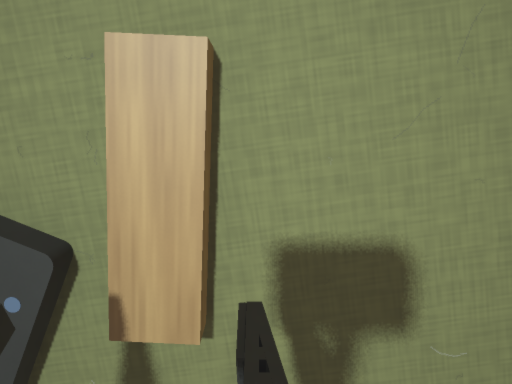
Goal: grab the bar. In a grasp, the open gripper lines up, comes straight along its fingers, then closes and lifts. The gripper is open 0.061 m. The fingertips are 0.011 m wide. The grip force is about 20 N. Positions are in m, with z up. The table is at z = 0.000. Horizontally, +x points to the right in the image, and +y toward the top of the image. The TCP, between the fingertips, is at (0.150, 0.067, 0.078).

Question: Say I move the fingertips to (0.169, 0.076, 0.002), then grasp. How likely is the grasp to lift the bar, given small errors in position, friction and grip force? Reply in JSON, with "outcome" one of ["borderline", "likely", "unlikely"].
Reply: {"outcome": "unlikely"}

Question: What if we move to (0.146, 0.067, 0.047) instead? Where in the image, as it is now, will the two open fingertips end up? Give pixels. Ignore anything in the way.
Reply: (54, 273) and (232, 272)

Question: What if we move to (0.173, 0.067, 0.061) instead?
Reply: (118, 289) and (318, 289)

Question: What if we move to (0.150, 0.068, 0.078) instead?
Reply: (9, 310) and (239, 309)

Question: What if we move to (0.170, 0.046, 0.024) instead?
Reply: (147, 301) and (297, 301)
